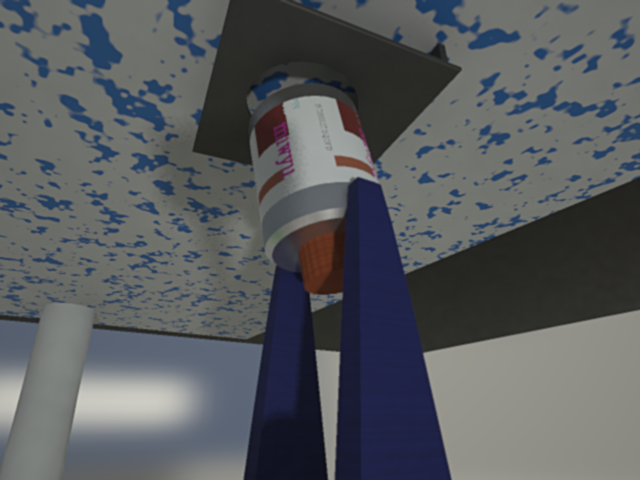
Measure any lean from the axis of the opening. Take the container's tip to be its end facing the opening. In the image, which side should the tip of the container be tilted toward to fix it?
Right
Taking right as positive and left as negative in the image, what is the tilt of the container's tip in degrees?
-9°
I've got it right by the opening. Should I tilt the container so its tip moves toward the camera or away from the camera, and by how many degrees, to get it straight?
Tip toward the camera, 3°
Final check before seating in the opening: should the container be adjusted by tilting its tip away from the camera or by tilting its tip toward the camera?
It should be adjusted by tilting its tip 3° toward the camera.
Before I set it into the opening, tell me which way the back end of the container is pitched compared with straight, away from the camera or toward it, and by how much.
Toward the camera by 3°
